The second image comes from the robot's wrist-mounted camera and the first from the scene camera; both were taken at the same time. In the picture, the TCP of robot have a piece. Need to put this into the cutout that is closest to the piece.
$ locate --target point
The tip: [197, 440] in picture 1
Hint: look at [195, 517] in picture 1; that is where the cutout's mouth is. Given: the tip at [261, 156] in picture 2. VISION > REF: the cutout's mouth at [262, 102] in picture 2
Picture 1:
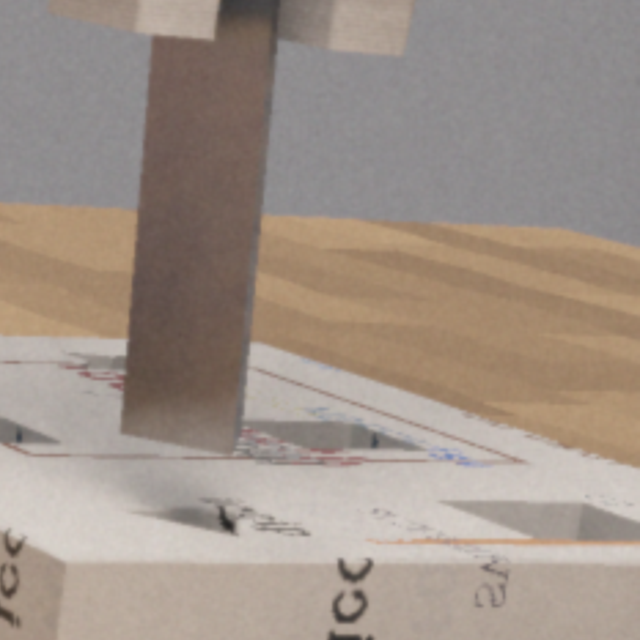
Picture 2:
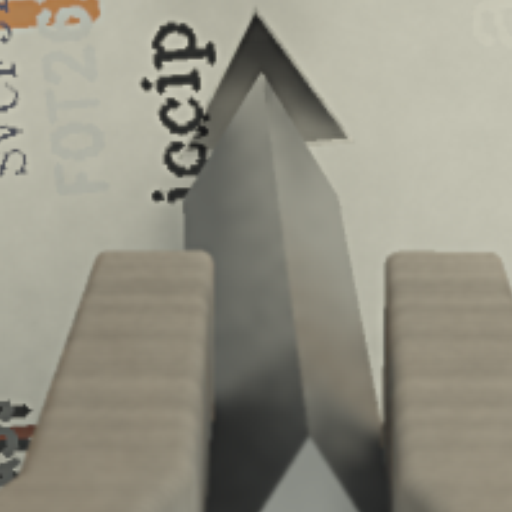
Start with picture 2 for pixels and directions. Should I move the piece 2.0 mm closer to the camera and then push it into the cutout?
No. Tilt the piece's tail end 3 deg left, pivoting on its tip. Turn it 5 deg counterclockwise, as seen from its tail end. Then make that move, and slide it straight in.

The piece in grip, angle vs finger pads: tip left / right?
left
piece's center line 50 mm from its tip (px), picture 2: [295, 447]
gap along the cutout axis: 7.7 mm
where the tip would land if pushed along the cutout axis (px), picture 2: [261, 122]
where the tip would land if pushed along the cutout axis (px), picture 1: [188, 513]
